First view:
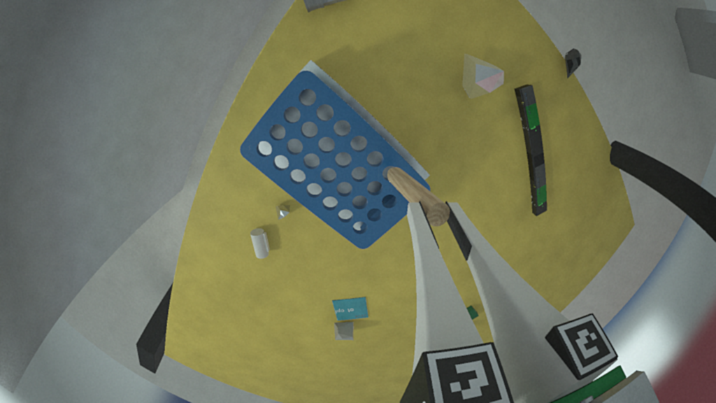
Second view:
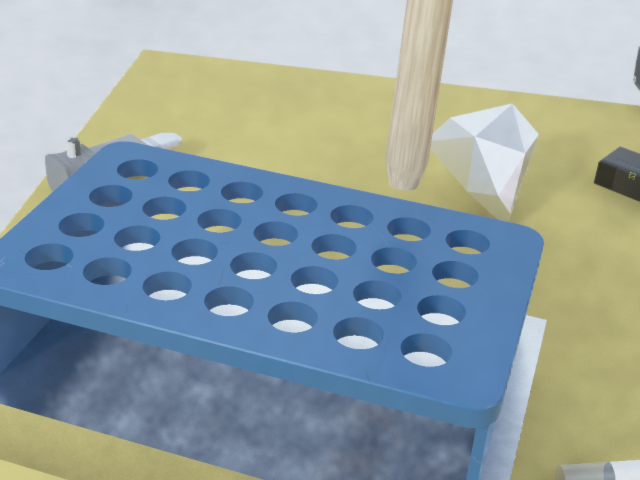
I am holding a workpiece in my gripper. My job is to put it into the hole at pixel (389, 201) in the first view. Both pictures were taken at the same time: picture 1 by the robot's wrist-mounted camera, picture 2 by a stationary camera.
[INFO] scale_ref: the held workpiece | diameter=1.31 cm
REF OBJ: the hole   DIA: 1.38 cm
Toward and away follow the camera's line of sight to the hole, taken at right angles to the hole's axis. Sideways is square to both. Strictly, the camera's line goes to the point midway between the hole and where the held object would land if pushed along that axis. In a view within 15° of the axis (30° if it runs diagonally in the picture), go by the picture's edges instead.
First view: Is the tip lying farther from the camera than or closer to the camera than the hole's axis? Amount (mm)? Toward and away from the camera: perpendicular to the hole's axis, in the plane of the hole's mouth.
Closer, 29.5 mm

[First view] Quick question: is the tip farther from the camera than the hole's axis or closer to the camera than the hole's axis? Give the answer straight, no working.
Closer

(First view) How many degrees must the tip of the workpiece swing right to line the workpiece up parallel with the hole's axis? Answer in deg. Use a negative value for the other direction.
+7

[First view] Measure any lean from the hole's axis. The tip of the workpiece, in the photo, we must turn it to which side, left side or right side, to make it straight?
right

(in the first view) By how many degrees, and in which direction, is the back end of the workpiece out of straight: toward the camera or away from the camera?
3°, toward the camera
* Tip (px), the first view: (392, 173)
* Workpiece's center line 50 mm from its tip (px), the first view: (414, 192)
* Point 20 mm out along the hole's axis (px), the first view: (393, 212)
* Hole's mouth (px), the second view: (455, 274)
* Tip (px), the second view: (403, 184)
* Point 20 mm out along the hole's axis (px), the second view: (464, 216)
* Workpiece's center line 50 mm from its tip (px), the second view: (426, 24)
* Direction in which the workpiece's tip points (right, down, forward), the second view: [-0.10, 0.90, 0.43]
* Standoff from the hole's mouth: 13.2 mm
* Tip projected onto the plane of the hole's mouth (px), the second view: (399, 220)
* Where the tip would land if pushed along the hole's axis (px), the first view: (390, 167)
